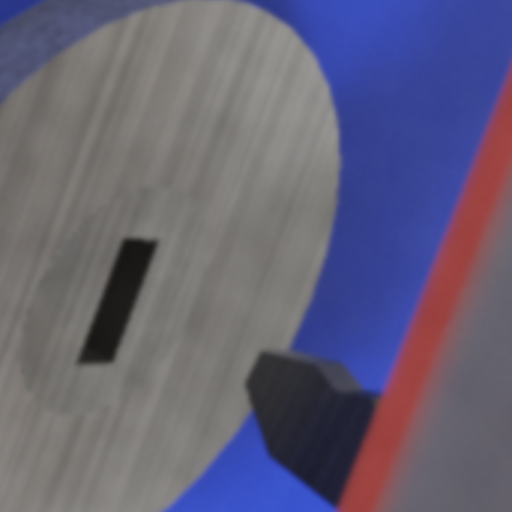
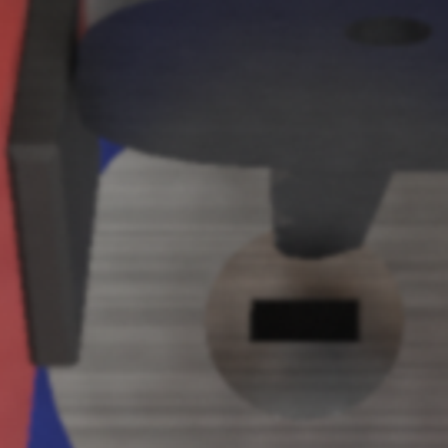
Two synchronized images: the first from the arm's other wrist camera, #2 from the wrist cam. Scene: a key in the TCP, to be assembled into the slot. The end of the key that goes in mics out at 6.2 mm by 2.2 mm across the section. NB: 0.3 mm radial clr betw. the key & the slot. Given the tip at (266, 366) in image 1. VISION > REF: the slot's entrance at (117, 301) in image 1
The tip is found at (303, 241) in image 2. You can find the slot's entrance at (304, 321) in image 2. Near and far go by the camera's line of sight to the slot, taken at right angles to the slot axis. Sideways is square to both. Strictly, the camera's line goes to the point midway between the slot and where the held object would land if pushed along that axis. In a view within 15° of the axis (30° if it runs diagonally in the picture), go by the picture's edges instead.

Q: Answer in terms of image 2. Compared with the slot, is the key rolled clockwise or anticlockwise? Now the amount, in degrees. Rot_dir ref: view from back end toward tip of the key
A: 0 degrees
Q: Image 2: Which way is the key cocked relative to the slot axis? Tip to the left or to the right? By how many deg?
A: 6 degrees left
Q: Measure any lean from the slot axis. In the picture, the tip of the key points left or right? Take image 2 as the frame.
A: left
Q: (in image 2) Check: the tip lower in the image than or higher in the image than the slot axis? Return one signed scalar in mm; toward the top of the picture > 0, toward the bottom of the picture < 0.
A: 3.0
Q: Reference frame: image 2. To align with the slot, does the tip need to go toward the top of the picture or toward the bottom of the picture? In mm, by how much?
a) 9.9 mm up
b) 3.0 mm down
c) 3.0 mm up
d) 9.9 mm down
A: b
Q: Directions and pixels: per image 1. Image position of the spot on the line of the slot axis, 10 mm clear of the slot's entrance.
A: (268, 391)
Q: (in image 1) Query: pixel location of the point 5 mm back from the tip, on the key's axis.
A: (339, 422)
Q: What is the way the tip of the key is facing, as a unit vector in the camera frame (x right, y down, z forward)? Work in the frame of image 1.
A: [-0.76, -0.48, 0.44]
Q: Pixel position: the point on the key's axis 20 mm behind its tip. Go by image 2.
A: (338, 141)
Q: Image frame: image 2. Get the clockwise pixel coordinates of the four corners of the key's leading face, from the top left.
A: (288, 222), (319, 223), (319, 259), (287, 259)
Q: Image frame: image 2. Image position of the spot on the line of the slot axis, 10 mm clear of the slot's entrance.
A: (300, 280)
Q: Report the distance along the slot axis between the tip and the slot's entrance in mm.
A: 7.4 mm
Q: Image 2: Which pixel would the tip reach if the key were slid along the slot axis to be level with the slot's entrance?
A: (306, 272)
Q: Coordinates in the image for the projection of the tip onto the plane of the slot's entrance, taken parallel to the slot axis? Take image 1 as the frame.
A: (157, 302)
